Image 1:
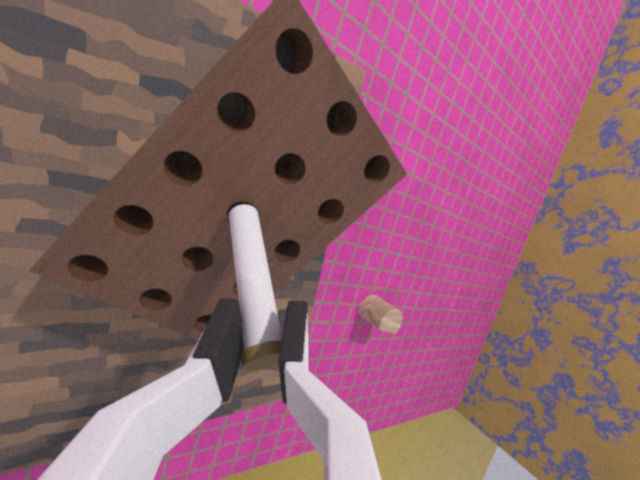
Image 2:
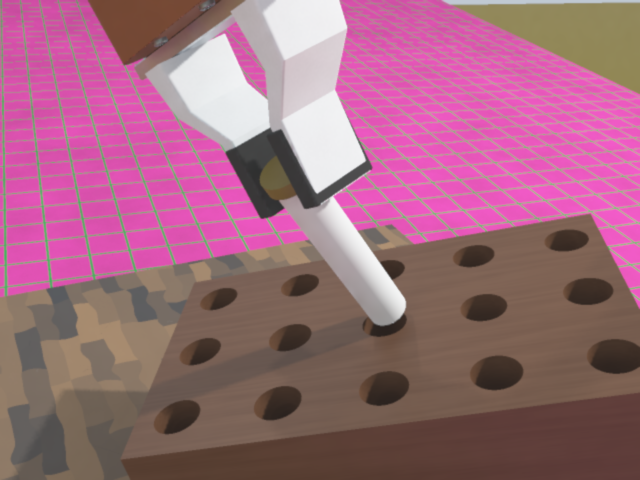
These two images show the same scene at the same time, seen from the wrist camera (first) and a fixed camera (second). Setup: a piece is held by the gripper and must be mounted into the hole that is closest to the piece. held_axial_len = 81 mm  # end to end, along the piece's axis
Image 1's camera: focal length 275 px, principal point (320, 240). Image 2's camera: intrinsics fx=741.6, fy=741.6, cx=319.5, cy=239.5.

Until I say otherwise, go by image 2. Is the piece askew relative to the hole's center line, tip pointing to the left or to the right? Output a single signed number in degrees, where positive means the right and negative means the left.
15.6
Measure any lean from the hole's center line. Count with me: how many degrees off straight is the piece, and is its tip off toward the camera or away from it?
14.4 degrees, away from the camera.
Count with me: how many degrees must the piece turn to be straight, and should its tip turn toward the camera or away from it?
14.4 degrees, toward the camera.
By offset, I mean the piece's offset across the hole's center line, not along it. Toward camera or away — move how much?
1.6 mm toward the camera.
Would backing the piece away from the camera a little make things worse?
Yes
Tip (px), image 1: (243, 213)
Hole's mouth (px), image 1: (242, 215)
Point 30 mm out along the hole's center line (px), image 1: (246, 241)
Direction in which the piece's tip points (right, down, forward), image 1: [-0.27, -0.77, 0.57]
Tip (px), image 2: (388, 310)
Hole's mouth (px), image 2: (384, 322)
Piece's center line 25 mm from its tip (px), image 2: (360, 272)
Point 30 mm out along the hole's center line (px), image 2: (368, 258)
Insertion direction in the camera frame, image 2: [0.24, 0.85, 0.46]
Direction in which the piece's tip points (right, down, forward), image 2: [0.47, 0.62, 0.63]
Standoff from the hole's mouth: 4.2 mm
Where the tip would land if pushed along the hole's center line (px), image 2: (390, 318)
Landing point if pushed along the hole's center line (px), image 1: (242, 210)
